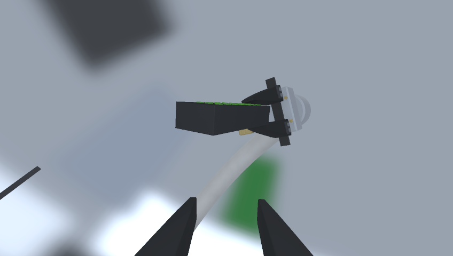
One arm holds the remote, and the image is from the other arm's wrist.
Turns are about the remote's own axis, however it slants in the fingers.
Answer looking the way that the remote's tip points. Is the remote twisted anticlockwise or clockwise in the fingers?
anticlockwise
